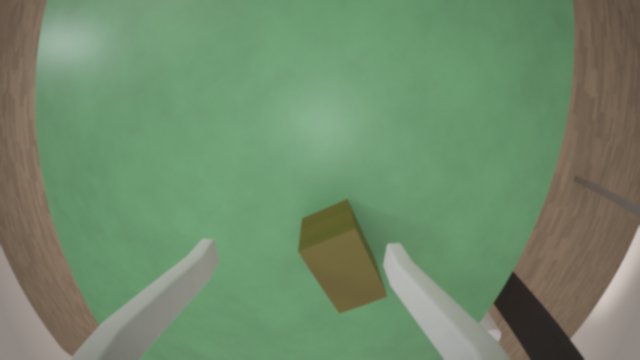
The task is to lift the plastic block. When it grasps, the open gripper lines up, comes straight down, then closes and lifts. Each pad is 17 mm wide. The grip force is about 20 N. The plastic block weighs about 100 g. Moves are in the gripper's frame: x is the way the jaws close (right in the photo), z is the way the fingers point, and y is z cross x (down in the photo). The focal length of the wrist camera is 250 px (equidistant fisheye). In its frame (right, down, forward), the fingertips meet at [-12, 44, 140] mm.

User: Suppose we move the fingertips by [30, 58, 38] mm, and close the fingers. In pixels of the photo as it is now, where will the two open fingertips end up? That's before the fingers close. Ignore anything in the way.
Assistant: [279, 283] and [398, 281]

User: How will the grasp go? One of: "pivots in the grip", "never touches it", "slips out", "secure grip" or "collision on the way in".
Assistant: slips out

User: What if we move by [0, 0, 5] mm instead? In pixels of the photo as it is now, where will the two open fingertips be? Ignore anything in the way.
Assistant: [220, 246] and [383, 250]

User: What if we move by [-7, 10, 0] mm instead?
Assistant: [210, 262] and [372, 268]

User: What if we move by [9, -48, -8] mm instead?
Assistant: [214, 180] and [418, 183]

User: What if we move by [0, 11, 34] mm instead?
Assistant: [235, 237] and [372, 240]
